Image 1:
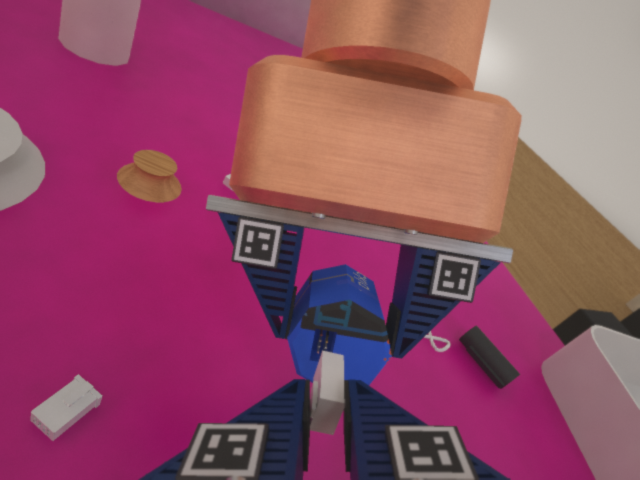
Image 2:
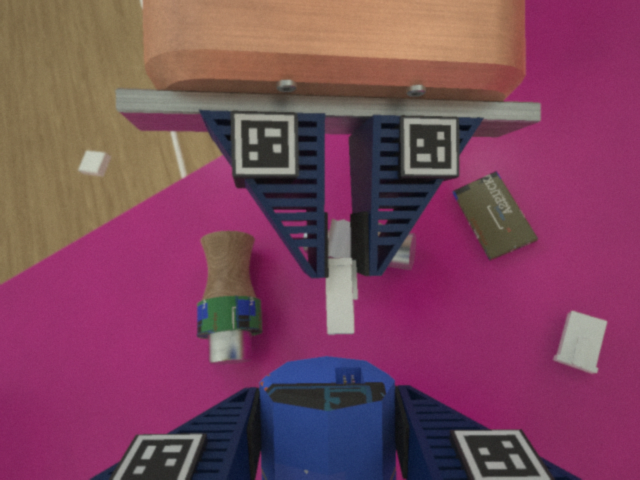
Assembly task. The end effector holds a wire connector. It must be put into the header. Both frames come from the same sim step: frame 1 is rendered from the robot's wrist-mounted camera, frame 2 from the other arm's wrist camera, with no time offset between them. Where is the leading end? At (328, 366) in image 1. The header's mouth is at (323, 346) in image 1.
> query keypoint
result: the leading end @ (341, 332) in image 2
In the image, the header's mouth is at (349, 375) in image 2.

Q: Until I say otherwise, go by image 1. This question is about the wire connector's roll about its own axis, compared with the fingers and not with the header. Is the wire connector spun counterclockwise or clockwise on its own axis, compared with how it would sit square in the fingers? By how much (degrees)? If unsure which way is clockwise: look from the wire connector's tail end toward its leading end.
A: clockwise, 14.5°
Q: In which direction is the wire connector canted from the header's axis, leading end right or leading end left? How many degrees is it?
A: right, 1.2°
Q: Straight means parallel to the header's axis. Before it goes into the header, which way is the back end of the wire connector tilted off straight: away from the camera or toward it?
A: The back end is tilted 11.1° away from the camera.
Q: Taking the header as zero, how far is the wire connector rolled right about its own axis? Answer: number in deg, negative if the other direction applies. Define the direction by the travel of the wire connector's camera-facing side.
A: 4.5
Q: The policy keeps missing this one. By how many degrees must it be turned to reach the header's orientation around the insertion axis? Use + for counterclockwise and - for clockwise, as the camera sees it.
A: 4.5°
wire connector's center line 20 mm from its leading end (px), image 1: (326, 412)
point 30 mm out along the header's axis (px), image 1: (321, 396)
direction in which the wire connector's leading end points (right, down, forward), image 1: [0.04, -0.45, 0.89]
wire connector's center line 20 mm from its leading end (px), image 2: (339, 266)
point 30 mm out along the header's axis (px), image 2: (347, 275)
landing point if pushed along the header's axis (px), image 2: (342, 375)
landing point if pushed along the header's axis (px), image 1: (328, 347)
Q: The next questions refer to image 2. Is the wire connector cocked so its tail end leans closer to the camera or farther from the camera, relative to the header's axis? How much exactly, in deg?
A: farther, 11.1°
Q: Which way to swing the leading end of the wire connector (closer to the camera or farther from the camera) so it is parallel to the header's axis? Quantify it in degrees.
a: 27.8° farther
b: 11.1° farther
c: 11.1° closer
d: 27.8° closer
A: b
